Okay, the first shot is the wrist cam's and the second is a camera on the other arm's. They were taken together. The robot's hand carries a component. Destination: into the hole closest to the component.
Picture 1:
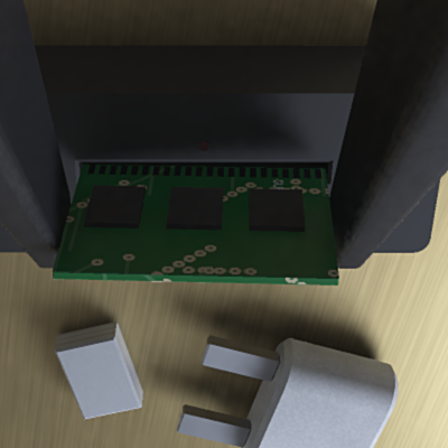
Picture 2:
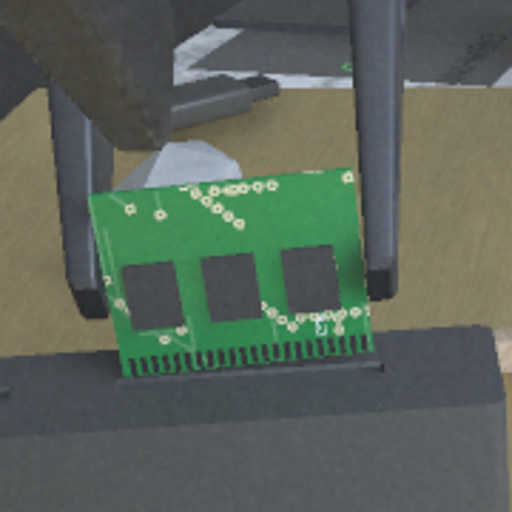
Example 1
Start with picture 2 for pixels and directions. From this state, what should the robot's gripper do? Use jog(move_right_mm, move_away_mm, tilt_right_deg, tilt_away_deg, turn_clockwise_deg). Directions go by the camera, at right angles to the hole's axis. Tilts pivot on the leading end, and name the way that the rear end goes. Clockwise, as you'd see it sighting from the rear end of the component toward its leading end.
jog(-0.1, -1.3, 3, 4, 0)
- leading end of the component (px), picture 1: [203, 169]
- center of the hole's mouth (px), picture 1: [203, 172]
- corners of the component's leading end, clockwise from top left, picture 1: [84, 163], [323, 168], [322, 176], [85, 171]
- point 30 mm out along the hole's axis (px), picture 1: [204, 246]
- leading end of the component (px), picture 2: [249, 362]
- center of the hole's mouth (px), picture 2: [250, 376]
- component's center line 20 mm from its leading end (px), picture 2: [233, 265]
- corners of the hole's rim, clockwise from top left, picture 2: [120, 380], [380, 362], [381, 371], [118, 389]
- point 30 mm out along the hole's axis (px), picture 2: [233, 222]
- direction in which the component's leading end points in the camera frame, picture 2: [0.09, 0.85, 0.52]
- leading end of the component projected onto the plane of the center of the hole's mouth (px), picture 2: [250, 372]
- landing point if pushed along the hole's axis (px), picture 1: [203, 165]
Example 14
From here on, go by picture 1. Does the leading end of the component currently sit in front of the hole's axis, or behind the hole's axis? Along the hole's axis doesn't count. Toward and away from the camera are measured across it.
in front
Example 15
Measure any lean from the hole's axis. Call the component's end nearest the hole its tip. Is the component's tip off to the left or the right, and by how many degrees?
The right, 2°
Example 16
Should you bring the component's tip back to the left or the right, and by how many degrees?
The left, 2°
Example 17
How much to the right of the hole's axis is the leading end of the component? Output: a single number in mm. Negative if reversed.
0
